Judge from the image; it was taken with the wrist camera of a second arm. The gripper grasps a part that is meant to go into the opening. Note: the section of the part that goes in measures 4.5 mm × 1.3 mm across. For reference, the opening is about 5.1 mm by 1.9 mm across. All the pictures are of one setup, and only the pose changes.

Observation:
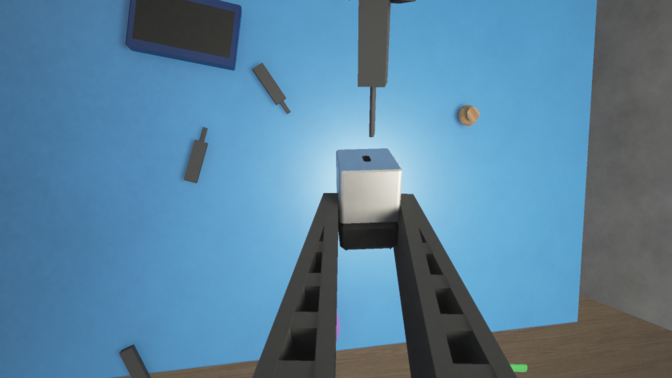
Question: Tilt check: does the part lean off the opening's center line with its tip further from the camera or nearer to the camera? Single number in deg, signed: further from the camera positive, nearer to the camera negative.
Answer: 0

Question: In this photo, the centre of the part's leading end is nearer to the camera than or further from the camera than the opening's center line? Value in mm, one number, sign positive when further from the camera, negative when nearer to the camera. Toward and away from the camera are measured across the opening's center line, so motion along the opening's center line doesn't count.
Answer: +4.0
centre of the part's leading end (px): (371, 135)
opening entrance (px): (366, 158)
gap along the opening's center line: 5.4 mm

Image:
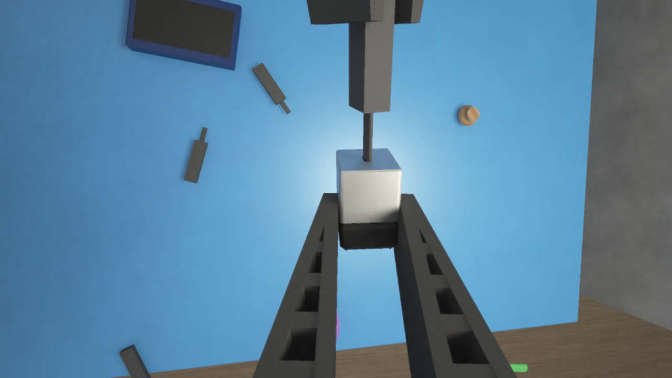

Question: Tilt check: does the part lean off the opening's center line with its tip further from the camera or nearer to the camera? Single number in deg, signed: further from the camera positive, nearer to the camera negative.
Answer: 0

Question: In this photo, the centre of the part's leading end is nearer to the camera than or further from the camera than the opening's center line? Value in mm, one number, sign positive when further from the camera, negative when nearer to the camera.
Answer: -1.3
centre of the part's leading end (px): (367, 159)
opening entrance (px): (366, 158)
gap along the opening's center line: 0.2 mm

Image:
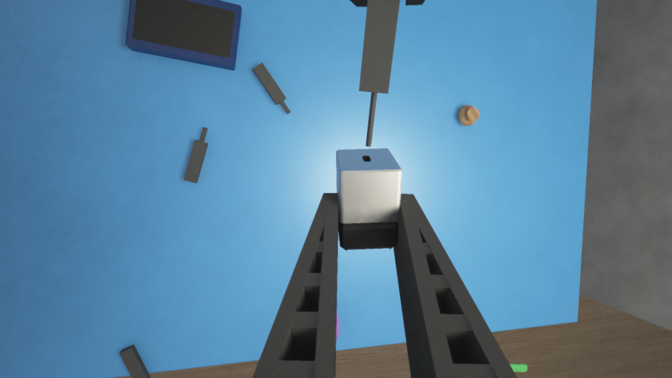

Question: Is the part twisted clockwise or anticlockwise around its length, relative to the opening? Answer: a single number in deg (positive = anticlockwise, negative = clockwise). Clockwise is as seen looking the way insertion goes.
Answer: -12

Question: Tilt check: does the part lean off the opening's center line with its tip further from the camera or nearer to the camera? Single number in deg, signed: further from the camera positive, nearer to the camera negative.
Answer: -3

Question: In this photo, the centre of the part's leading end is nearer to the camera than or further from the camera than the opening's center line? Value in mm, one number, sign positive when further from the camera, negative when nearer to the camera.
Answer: -2.9
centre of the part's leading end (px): (368, 144)
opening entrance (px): (366, 158)
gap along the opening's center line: 4.7 mm

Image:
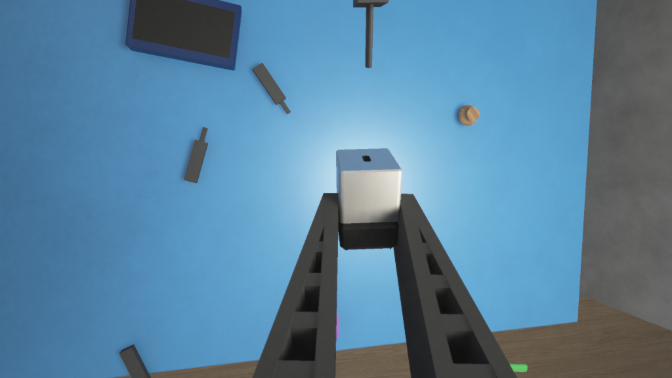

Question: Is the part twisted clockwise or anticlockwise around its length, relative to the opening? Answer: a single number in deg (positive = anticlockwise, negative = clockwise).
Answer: 0

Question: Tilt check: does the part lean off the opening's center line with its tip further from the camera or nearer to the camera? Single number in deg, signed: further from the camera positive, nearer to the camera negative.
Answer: 0

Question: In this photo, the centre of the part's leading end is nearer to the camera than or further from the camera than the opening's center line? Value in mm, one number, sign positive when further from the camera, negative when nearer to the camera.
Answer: 0.0
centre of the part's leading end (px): (368, 67)
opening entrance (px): (366, 158)
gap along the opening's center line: 23.4 mm

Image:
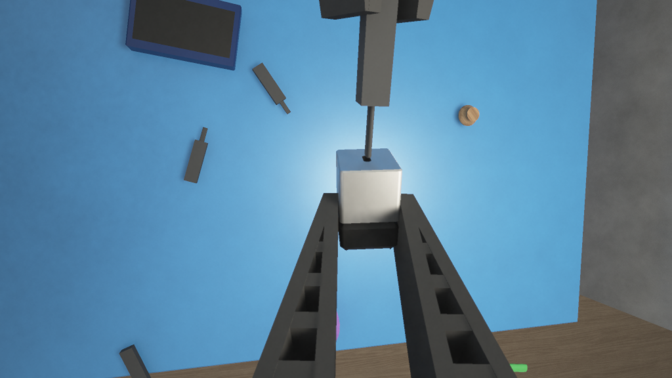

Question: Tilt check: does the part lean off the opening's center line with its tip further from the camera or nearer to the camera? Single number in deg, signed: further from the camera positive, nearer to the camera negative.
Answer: -4

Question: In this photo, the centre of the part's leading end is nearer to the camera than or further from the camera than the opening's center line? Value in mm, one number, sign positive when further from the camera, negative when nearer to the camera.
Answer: -1.7
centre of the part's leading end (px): (367, 155)
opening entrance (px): (366, 158)
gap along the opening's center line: 1.3 mm

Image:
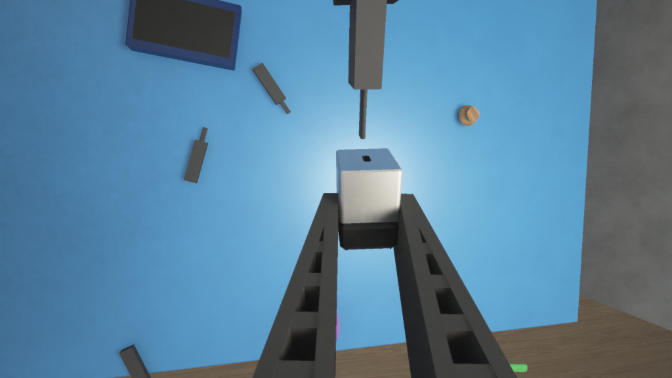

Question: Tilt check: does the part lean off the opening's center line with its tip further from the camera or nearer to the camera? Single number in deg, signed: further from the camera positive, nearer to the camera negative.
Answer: +2

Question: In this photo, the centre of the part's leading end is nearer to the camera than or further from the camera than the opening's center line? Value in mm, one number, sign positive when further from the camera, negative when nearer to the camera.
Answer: +2.6
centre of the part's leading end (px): (361, 137)
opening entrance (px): (366, 158)
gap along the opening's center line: 5.3 mm

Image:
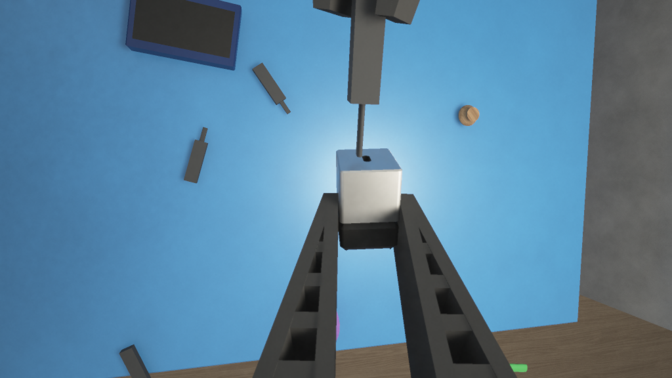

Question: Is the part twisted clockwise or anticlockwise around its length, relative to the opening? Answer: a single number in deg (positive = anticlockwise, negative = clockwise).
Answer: 0

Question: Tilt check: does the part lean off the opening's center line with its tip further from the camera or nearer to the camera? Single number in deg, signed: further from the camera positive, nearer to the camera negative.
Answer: -5

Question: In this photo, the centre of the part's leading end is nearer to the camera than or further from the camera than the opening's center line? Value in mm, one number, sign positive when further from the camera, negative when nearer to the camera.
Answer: -3.1
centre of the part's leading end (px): (358, 155)
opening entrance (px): (366, 158)
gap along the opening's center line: 1.9 mm
